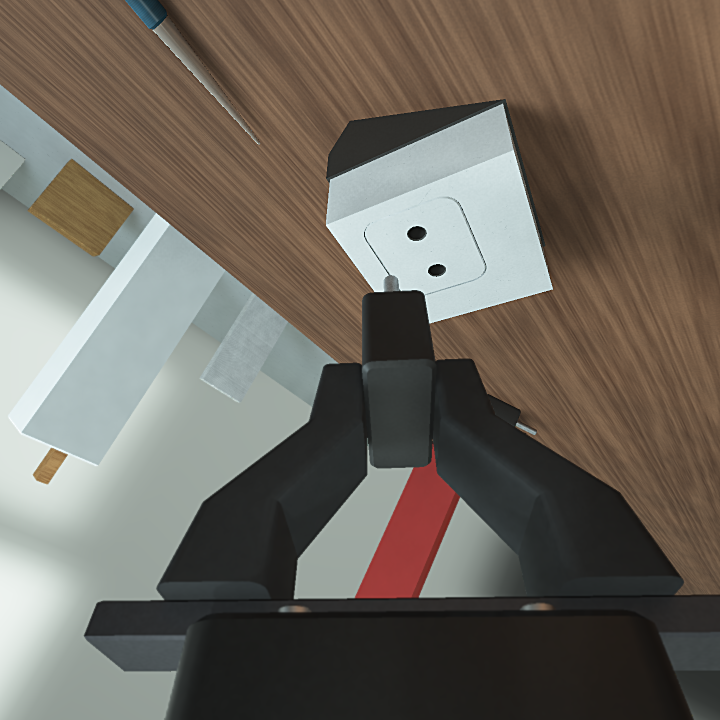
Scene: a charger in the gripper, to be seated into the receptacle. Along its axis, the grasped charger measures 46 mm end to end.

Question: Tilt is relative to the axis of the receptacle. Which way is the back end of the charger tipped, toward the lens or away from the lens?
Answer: Toward the lens
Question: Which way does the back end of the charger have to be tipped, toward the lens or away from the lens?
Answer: Away from the lens
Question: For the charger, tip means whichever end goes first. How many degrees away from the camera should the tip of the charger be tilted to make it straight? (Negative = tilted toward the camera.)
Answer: -15°
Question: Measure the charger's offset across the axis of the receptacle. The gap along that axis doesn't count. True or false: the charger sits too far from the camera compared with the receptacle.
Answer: False
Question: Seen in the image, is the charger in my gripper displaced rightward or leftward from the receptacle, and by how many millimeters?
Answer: Leftward, 12.0 mm
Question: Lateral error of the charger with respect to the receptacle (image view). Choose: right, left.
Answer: Left
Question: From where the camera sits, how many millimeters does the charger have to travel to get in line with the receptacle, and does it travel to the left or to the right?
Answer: 12.0 mm, to the right
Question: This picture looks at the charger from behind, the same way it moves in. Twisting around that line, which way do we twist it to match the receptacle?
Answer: Counterclockwise.
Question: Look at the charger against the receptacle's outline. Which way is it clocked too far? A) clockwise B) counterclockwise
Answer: A
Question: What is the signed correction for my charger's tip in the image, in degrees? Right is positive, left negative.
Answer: 3°
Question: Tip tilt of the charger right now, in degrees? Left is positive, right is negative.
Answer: +3°
